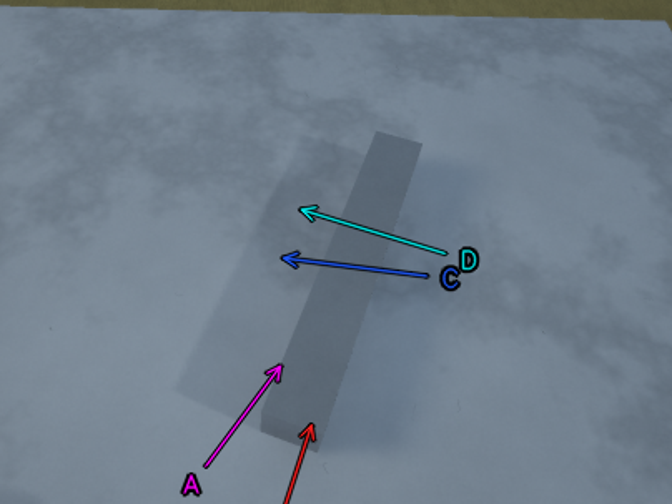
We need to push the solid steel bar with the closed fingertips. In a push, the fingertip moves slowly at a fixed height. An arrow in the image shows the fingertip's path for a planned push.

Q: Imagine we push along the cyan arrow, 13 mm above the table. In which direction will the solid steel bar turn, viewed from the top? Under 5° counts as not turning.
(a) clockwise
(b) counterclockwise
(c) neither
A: b

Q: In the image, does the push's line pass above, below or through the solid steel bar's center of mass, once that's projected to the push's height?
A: Above it

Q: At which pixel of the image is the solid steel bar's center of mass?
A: (350, 272)
